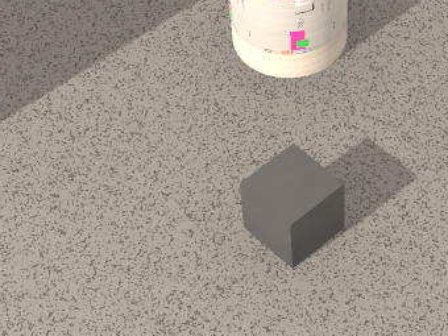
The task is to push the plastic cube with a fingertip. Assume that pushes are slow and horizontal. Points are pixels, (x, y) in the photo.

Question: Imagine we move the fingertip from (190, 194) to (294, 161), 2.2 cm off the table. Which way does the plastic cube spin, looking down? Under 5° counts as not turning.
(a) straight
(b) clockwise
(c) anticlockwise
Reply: b
